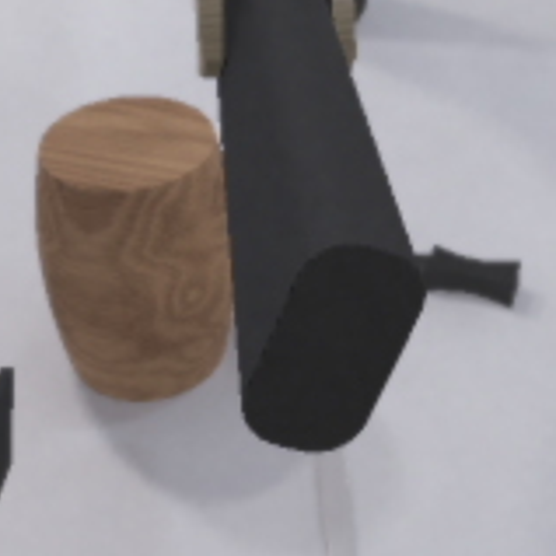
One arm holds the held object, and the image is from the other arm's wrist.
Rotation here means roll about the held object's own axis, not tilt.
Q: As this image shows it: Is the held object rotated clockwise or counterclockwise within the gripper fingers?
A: clockwise
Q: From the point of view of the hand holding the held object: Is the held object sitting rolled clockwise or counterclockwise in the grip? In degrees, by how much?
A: counterclockwise, 16.9°
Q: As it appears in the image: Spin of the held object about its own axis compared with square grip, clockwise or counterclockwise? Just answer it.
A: clockwise
